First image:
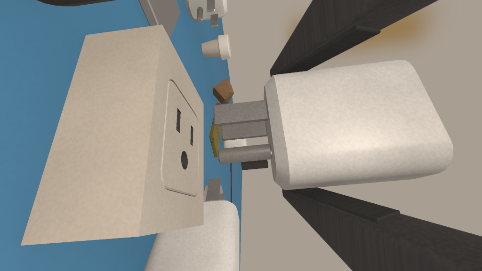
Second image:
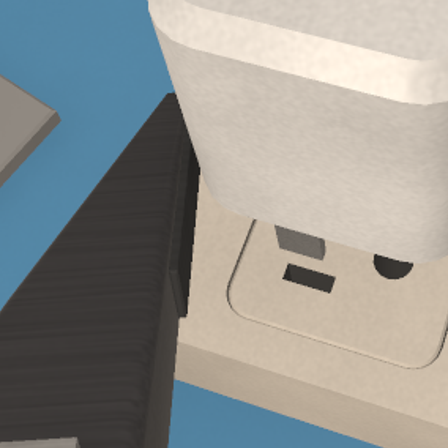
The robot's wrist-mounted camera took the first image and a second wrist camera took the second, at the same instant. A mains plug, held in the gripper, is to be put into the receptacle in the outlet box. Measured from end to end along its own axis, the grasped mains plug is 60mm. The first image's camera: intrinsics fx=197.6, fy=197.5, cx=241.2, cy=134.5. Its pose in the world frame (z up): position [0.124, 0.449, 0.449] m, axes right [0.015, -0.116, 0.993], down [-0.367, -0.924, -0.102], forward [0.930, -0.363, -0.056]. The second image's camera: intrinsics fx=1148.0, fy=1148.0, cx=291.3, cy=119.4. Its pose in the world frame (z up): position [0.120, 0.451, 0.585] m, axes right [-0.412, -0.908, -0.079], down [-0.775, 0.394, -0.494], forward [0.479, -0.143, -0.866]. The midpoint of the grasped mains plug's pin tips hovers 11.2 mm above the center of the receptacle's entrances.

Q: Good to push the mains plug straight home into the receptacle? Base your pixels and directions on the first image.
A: Yes. It's lined up and straight, so guide it straight in.
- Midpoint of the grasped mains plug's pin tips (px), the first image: x=218, y=139
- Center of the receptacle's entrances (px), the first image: x=185, y=142
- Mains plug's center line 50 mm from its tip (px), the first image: x=378, y=122
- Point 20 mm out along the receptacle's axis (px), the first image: x=245, y=136
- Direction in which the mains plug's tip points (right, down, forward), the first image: [-0.99, 0.10, 0.06]
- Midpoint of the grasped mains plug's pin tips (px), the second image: x=352, y=220
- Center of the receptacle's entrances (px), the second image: x=355, y=249
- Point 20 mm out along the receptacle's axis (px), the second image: x=350, y=190
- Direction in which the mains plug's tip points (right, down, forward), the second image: [0.08, 0.49, 0.87]
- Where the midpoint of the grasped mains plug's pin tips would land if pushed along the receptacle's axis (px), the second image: x=354, y=252
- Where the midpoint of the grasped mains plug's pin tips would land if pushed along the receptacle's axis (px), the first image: x=184, y=142
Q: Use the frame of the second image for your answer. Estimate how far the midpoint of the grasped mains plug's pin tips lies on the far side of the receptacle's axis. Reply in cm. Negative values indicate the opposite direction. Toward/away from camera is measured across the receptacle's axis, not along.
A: -0.04
